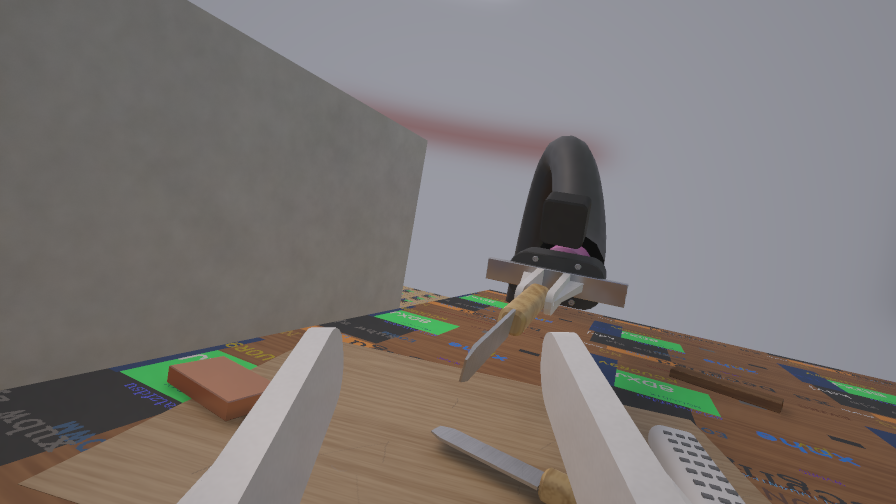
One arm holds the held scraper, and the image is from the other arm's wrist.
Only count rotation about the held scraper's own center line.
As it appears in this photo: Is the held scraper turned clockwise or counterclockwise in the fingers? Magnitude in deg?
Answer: clockwise, 8°

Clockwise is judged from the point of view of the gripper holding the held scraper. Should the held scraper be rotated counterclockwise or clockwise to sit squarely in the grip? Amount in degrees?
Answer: clockwise, 8°
